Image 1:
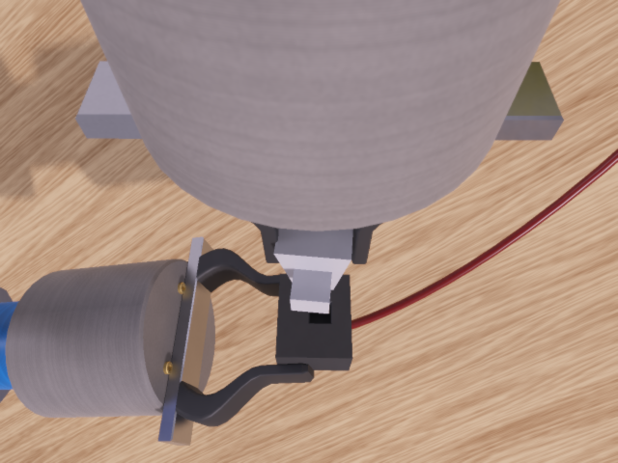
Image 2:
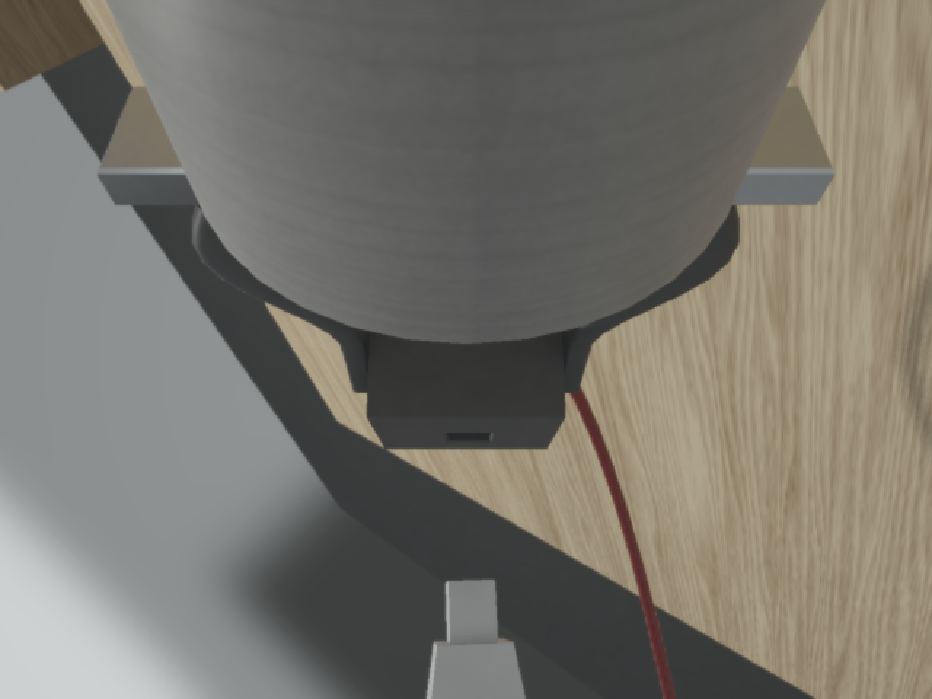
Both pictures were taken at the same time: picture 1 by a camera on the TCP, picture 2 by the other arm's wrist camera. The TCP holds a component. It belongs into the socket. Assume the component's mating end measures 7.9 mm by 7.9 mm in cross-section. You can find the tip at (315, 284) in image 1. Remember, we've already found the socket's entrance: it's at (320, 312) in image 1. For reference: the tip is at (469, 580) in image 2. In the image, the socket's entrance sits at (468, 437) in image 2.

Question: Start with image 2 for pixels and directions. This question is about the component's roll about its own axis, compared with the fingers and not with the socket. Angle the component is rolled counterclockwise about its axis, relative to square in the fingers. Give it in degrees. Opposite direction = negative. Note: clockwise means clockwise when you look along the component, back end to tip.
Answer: -5.0
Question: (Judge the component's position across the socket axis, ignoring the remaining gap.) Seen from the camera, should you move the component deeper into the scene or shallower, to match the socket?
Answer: Deeper
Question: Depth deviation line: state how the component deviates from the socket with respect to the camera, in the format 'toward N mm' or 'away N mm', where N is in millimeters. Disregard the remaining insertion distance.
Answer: toward 2.1 mm
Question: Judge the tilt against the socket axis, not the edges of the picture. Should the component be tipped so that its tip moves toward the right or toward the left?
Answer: Its tip should move toward the right.
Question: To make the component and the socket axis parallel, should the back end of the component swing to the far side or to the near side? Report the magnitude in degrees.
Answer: Far side, 0.6°
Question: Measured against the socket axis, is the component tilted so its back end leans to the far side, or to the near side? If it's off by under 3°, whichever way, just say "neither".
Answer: neither
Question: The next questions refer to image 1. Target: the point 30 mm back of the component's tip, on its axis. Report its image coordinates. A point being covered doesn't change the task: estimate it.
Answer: (316, 236)
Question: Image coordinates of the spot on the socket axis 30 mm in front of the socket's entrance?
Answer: (322, 279)
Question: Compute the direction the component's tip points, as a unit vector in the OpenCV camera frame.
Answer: [0.01, 0.54, 0.84]
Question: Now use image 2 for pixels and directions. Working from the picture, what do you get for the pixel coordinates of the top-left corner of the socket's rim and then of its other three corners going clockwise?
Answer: (446, 432), (491, 432), (489, 441), (447, 441)
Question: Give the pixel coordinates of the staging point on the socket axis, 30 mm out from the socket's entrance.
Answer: (469, 606)
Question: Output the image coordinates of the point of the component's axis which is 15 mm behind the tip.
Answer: (473, 675)
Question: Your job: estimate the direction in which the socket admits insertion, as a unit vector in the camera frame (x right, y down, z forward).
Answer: [0.00, -0.94, 0.33]
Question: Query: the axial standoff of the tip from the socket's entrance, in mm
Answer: 25.8 mm
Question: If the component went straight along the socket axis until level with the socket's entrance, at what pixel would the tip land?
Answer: (469, 435)
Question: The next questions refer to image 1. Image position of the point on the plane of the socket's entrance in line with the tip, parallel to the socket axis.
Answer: (314, 312)
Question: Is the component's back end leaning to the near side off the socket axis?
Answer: No
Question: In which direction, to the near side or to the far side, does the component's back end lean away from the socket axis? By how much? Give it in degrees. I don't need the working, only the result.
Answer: Far side, 2.2°
